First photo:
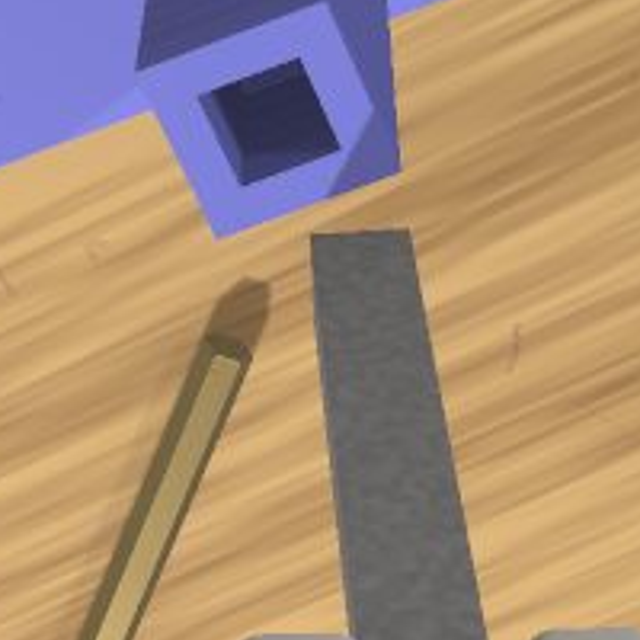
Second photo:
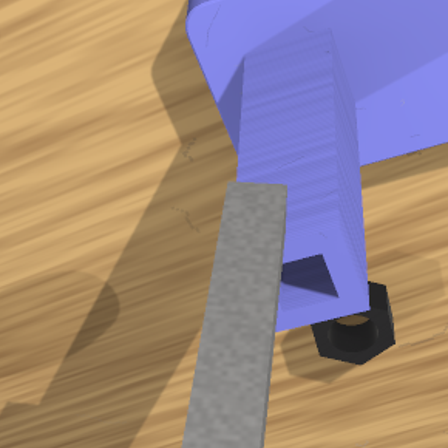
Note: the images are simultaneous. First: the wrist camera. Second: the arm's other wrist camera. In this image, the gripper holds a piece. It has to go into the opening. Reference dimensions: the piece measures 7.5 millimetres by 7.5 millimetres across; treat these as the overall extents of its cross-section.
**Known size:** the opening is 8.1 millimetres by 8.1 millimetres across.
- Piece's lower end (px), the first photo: (361,274)
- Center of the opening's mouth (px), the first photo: (269,123)
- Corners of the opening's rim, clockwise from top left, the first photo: (196,95), (299,56), (342,150), (240,187)
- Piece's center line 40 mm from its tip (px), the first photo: (411,608)
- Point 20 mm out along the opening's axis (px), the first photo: (266,254)
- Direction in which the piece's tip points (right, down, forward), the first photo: [-0.10, -0.49, 0.87]
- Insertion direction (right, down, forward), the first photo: [-0.04, -0.47, 0.88]
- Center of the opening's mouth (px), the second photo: (301,283)
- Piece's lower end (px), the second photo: (257,207)
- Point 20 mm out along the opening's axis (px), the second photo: (302,387)
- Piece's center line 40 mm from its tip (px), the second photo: (226,432)
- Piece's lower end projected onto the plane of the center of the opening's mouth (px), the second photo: (257,205)
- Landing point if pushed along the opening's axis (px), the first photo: (360,271)

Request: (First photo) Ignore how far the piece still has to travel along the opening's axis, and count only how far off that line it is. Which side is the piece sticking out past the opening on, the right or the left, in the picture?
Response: right

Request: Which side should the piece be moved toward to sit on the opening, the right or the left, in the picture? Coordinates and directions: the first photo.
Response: left

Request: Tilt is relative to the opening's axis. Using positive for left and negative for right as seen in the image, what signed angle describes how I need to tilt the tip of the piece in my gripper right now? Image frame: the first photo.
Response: -3°

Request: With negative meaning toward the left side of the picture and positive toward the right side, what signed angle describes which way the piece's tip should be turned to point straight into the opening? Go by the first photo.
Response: +3°

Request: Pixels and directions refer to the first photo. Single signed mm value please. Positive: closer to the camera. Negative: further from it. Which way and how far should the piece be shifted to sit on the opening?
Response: 12.5

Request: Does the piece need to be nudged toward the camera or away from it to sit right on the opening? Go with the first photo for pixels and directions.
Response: Toward it

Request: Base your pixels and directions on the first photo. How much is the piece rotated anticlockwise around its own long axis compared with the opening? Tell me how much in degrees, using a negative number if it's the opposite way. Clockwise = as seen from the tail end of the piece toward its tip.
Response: -20

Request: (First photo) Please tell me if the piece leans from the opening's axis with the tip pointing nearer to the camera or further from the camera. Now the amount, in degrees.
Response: Nearer, 1°

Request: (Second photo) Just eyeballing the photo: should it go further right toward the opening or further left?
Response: It should go further right.

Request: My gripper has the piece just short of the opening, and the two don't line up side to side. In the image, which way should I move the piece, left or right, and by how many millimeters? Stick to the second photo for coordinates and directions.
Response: Right, 6.1 mm

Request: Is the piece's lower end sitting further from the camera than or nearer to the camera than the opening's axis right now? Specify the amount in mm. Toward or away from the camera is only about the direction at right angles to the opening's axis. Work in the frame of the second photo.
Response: Nearer, 12.8 mm

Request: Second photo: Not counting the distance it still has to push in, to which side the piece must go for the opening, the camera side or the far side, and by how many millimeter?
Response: To the far side, 12.8 mm.
